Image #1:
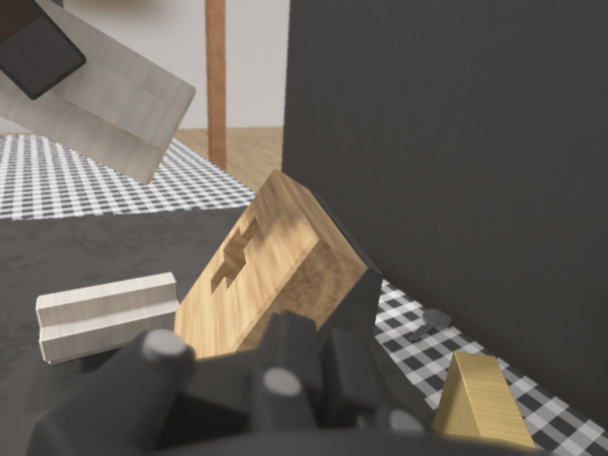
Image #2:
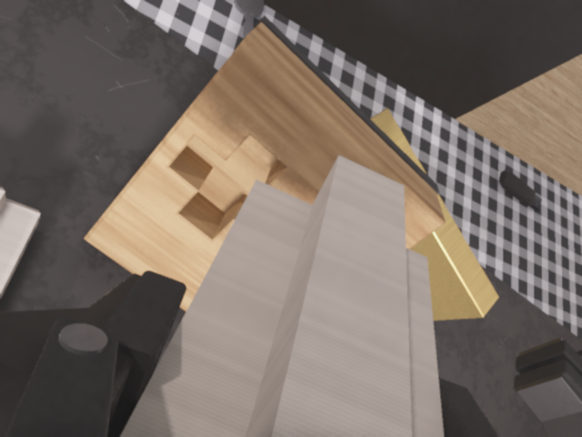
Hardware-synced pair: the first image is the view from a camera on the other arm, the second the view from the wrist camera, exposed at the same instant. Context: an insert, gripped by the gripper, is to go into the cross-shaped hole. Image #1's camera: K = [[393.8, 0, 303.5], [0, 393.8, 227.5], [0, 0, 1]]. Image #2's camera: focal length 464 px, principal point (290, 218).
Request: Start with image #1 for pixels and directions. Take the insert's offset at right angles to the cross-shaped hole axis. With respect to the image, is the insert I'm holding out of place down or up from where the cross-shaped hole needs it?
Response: up

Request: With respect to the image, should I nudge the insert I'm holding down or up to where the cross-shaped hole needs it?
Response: down

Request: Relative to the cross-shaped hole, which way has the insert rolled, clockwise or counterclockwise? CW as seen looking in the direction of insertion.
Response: counterclockwise

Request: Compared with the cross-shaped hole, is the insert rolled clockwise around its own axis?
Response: no

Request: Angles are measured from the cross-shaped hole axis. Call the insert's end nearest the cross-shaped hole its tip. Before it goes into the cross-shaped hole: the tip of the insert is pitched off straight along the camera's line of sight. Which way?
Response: Toward the lens

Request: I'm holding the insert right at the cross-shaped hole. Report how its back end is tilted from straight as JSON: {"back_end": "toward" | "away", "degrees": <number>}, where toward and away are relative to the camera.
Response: {"back_end": "away", "degrees": 3}

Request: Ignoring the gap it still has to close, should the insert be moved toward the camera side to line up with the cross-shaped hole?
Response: No

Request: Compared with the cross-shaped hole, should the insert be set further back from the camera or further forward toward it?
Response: Further back
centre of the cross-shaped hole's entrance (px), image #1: (232, 255)
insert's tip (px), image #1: (172, 139)
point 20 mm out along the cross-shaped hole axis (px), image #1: (196, 237)
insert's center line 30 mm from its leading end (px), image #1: (93, 97)
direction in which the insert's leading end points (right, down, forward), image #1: [0.83, 0.42, 0.37]
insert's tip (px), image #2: (329, 239)
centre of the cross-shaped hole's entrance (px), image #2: (229, 192)
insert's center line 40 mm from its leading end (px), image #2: (299, 387)
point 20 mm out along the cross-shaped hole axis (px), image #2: (214, 221)
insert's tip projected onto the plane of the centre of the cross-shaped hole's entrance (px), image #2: (337, 150)
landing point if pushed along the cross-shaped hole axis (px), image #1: (281, 205)

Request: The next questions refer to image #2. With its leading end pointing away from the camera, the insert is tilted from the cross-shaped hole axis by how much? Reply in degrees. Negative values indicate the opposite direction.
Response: -3
